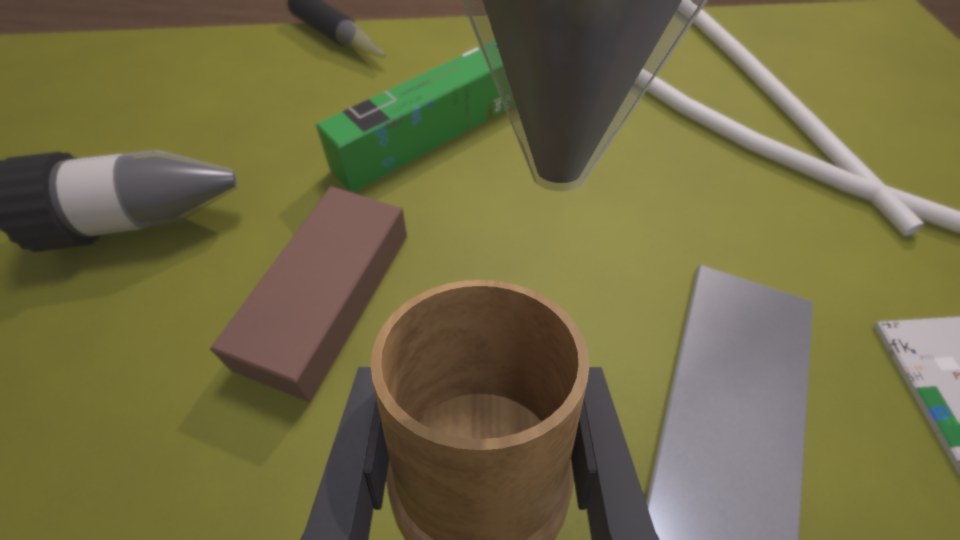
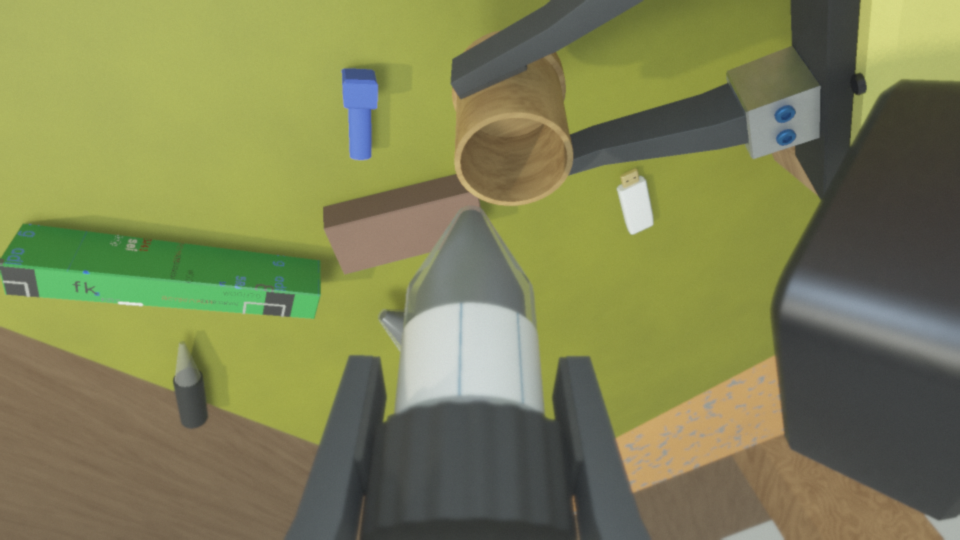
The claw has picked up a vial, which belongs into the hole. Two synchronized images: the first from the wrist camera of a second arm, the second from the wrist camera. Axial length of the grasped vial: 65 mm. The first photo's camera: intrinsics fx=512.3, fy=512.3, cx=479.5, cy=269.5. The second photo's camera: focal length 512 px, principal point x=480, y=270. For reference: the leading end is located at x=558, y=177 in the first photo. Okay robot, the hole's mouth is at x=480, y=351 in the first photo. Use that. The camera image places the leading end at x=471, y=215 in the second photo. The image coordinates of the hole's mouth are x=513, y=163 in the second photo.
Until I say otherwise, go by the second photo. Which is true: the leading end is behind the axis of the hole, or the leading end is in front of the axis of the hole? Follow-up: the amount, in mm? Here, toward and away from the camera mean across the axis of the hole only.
In front, 5.7 mm

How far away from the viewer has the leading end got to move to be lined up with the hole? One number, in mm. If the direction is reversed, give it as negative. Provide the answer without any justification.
5.7

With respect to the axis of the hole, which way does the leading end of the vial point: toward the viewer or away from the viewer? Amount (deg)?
0.0 deg
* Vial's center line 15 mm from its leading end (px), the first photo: x=572, y=48
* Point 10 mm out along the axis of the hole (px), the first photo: x=480, y=299
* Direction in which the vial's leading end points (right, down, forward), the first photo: [0.00, 0.76, 0.65]
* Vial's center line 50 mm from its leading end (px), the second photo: x=469, y=441
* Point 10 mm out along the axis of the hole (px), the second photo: x=515, y=190
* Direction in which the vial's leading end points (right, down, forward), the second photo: [-0.01, -0.79, 0.62]
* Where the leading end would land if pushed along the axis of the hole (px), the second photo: x=471, y=147
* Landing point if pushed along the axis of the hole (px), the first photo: x=542, y=314

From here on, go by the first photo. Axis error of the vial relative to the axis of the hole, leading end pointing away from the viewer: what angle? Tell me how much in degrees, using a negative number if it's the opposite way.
0.0

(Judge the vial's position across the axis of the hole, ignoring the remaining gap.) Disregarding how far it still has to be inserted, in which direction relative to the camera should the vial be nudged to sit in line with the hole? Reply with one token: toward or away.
toward
